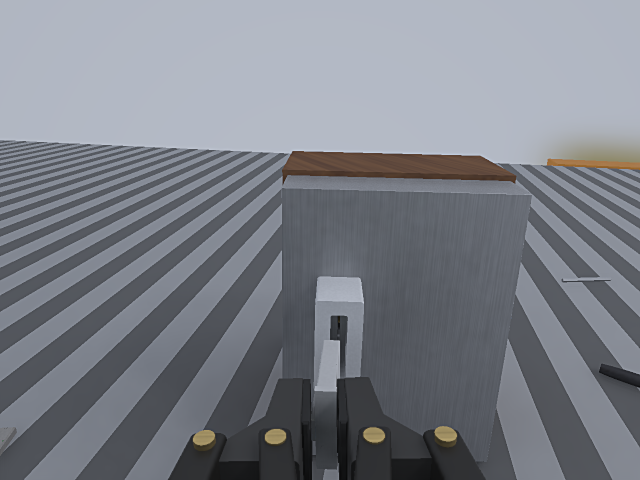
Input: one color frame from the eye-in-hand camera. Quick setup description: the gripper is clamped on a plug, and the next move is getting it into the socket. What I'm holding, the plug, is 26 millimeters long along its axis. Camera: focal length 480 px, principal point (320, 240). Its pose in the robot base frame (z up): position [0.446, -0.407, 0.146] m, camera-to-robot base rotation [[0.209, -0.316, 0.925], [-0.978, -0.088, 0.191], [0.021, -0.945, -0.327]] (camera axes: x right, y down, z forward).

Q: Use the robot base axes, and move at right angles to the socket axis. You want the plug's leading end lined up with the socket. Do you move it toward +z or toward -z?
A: +z
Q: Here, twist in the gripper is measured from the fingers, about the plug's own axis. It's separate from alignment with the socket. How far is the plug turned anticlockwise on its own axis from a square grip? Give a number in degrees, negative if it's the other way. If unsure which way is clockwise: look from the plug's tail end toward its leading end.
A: 0
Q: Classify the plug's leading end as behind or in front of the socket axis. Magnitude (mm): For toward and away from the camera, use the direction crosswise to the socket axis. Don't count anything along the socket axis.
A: behind, 3.4 mm
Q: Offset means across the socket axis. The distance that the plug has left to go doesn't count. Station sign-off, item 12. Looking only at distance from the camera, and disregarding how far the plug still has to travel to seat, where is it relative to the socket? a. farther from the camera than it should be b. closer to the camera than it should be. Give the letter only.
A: a
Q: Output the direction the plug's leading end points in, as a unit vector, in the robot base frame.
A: [0.99, 0.13, 0.00]
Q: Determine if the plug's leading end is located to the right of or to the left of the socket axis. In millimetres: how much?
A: left, 1.9 mm
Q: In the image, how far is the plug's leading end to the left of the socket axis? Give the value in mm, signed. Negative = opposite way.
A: 1.9
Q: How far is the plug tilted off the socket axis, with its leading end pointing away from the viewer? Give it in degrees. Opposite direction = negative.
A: 0
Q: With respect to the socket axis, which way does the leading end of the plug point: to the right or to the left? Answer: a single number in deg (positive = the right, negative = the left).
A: 3
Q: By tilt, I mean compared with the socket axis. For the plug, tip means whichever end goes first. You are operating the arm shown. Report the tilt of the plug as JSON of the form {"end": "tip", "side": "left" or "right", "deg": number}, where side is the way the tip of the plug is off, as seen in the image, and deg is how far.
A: {"end": "tip", "side": "right", "deg": 3}
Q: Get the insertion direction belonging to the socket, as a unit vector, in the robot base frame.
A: [0.98, 0.18, 0.00]
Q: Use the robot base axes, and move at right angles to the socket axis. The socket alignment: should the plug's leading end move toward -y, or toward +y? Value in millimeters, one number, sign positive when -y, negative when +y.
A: 1.8
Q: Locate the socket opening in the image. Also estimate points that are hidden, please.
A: (338, 348)
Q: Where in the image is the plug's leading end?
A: (332, 372)
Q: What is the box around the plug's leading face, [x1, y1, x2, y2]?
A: [323, 339, 340, 404]
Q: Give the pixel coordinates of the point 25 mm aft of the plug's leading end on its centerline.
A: (326, 429)
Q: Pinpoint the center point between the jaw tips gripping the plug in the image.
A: (324, 413)
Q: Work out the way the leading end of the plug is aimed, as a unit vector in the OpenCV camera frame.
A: [0.08, -0.33, 0.94]
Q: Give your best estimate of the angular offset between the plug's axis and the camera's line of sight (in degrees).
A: 35 degrees
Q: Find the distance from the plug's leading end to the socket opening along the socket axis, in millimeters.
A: 8.3 mm
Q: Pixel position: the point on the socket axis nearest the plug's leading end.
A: (338, 362)
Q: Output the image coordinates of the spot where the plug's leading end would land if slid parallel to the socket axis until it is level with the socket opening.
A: (332, 357)
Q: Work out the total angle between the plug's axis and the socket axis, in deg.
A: 3 degrees
